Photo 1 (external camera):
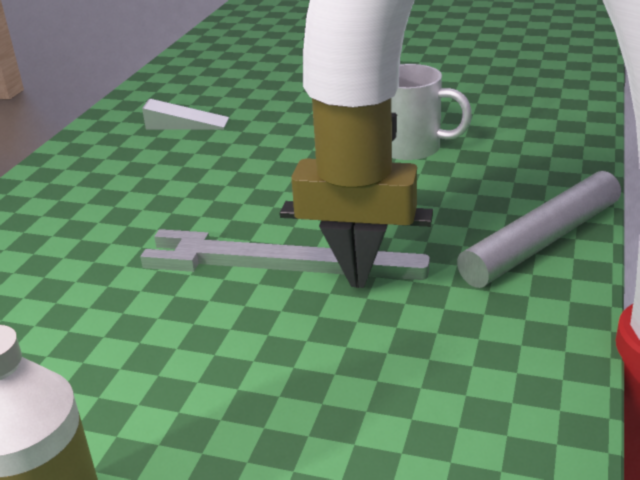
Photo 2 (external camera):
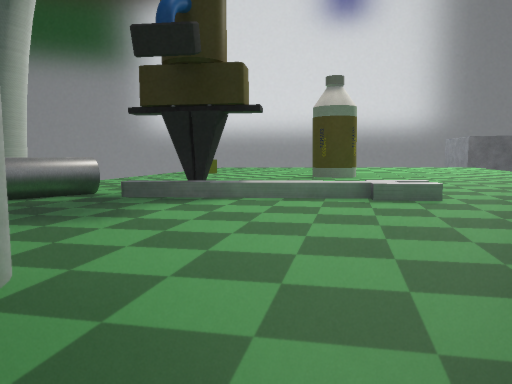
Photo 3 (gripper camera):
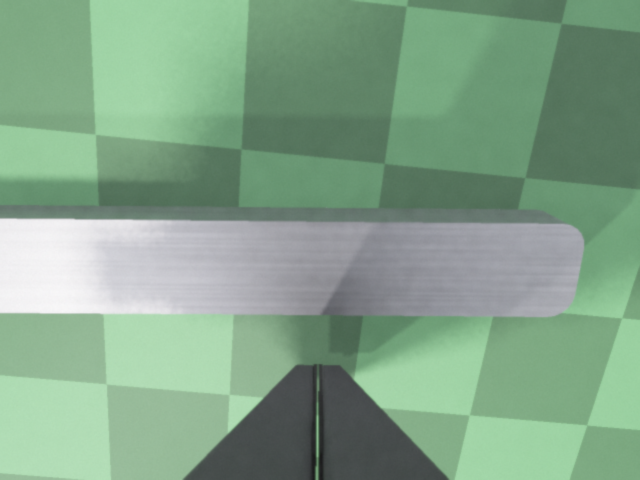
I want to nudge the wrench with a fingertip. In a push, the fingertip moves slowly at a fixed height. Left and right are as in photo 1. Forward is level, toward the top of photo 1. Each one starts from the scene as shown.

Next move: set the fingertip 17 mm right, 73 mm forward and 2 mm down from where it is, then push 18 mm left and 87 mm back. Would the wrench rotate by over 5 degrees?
Yes.

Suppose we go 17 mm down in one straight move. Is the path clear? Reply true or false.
false

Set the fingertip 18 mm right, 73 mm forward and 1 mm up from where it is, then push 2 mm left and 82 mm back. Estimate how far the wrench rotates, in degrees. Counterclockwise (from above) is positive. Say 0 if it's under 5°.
-19

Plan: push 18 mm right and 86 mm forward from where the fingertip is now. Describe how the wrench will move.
It slides, and turns counterclockwise by about 25° (seen from above).

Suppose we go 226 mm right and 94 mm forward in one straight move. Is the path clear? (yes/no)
no

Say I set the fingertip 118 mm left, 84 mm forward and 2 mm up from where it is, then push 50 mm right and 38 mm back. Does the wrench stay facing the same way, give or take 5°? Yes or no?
Yes

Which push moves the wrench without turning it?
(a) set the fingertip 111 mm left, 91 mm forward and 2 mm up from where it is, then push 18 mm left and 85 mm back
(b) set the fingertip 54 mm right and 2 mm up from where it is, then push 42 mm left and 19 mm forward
(b)
